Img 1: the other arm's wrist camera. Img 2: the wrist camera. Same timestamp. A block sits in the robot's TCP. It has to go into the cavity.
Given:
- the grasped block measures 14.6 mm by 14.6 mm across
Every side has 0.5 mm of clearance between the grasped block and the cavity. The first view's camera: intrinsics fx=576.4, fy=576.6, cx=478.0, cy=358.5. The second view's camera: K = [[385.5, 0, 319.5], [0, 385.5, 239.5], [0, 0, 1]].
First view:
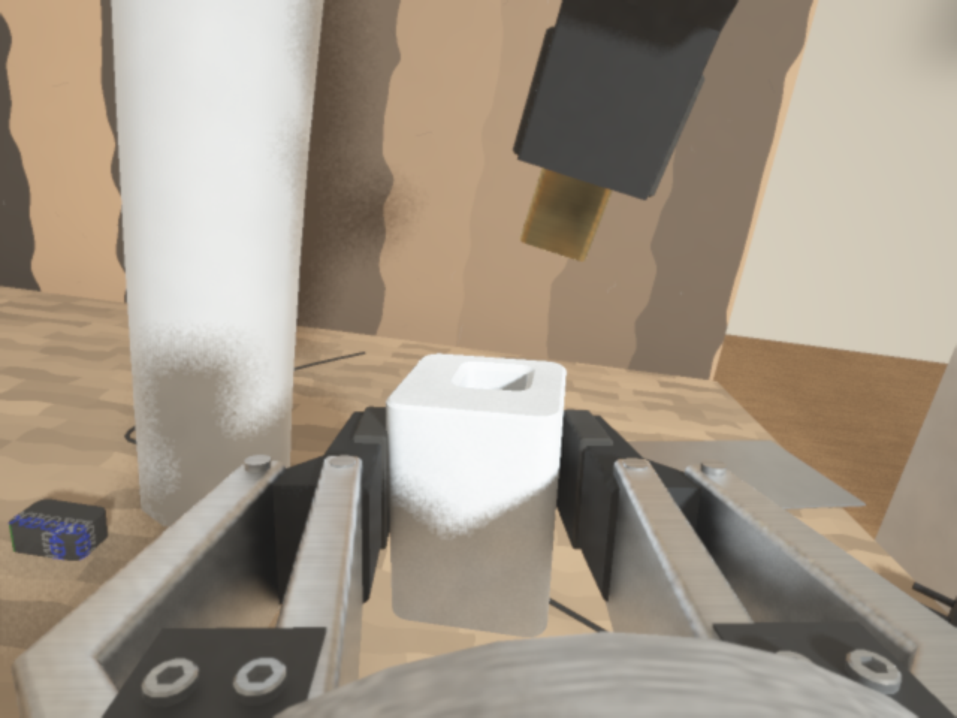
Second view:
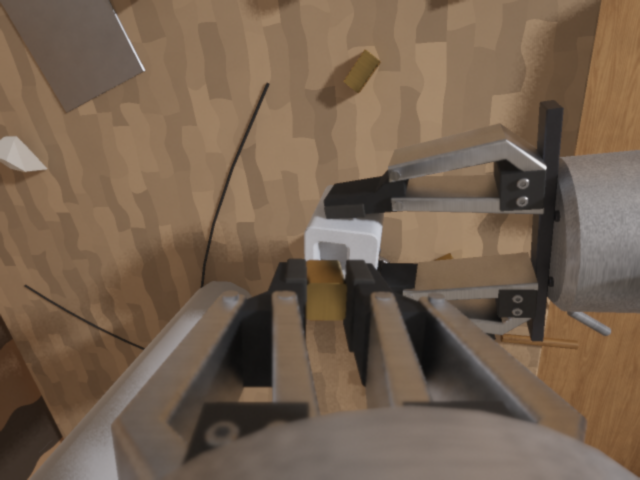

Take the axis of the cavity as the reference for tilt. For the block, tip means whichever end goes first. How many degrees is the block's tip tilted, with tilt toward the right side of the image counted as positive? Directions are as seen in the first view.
-15°
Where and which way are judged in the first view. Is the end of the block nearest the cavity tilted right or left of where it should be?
left
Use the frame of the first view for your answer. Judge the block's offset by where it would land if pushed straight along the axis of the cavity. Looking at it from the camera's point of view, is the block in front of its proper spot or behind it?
front
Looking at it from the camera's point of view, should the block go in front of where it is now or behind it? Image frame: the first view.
behind
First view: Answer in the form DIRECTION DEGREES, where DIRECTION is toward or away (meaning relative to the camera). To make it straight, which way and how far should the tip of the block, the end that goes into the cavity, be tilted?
toward 15
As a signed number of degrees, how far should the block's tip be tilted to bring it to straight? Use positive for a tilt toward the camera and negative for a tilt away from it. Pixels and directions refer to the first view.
+15°
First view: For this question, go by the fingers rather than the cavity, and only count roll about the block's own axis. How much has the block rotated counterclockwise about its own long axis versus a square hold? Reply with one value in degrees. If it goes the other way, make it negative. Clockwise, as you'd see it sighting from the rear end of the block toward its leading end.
0
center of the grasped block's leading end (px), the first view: (554, 240)
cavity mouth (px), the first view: (494, 375)
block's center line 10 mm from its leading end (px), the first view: (569, 196)
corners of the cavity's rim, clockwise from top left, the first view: (468, 363), (529, 367), (523, 389), (456, 383)
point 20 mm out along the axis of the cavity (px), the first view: (497, 293)
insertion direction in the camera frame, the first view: [-0.02, 0.95, 0.31]
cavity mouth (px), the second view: (331, 257)
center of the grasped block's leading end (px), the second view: (322, 276)
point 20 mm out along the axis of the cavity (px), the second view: (323, 281)
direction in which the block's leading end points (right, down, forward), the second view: [-0.04, -0.27, 0.96]
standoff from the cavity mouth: 3.27 cm
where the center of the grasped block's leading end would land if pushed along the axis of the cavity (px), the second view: (335, 237)
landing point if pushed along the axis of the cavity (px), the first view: (545, 381)
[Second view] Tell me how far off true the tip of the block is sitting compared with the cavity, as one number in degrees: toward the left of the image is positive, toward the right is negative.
9°
